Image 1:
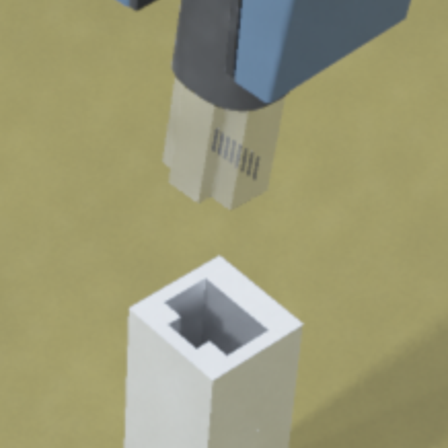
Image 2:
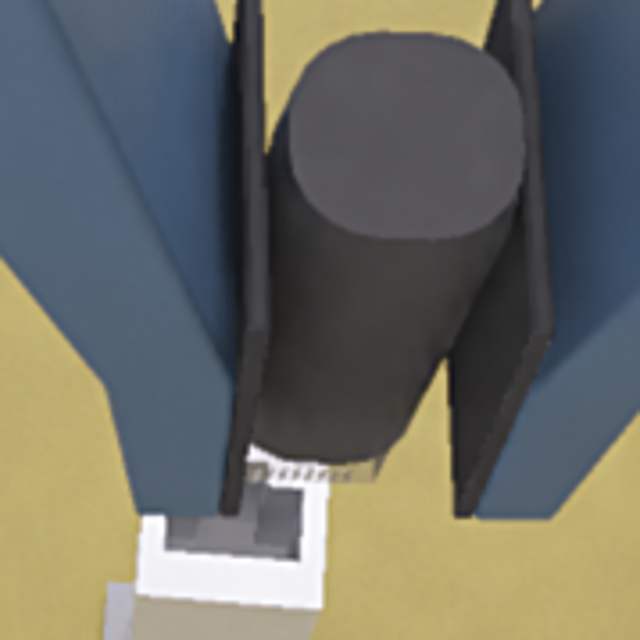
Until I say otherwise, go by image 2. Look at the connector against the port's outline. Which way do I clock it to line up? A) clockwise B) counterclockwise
A

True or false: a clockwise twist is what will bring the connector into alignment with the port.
True

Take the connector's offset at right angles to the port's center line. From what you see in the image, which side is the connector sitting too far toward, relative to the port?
The right

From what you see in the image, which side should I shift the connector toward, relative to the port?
The left

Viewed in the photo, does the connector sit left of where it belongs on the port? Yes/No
No

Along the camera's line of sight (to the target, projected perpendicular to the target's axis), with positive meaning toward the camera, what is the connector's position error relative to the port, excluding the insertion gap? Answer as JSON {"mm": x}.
{"mm": 0.9}

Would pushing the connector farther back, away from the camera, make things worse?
No

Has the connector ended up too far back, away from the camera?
No

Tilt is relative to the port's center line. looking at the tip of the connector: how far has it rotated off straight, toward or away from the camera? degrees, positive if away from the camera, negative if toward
+7°

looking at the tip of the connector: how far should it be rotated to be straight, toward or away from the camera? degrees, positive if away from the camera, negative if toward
-7°

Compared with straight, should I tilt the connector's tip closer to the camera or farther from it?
Closer to the camera.
